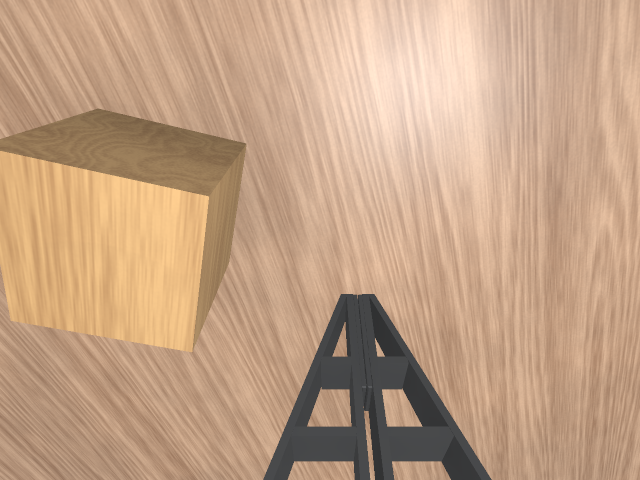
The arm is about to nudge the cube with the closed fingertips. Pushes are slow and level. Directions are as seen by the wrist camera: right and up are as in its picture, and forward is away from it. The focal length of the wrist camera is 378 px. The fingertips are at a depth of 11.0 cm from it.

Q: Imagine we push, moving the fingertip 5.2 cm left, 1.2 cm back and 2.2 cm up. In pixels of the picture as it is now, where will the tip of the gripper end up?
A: (159, 229)

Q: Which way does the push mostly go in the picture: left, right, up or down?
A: left

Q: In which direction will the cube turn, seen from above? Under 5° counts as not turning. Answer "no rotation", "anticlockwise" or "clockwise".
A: anticlockwise
